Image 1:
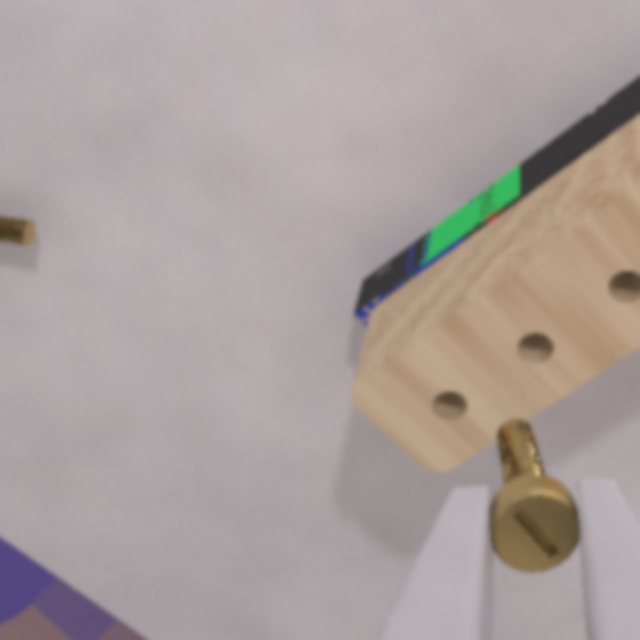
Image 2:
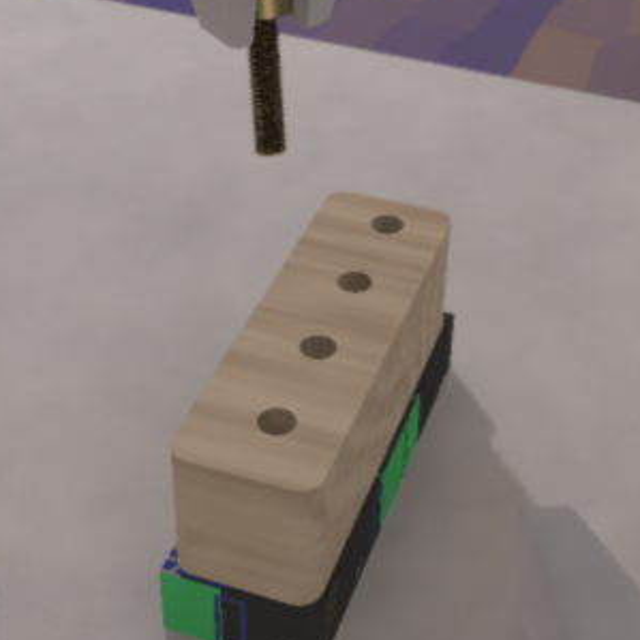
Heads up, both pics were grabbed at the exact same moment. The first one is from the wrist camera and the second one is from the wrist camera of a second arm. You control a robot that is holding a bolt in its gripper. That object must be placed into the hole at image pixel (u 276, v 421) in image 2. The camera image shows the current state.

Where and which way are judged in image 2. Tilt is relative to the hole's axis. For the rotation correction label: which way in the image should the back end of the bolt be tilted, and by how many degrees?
Right, 3.6°

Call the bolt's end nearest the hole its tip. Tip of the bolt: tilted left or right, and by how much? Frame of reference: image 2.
Right by 3.6°

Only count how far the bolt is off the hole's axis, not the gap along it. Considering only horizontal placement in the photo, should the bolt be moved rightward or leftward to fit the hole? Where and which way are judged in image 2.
It should be moved rightward.

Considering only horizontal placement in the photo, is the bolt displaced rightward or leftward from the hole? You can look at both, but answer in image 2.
It's displaced leftward.

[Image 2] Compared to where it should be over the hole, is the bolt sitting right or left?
left

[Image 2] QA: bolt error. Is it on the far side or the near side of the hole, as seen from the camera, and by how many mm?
Far side, 28.0 mm

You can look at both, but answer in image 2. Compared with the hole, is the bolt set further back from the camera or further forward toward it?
Further back

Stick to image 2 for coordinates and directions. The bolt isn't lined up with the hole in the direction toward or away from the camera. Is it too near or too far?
Too far

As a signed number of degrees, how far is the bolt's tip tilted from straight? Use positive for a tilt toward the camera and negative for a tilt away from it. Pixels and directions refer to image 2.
+16.6°

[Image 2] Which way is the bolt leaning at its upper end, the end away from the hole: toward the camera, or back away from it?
Back away from it
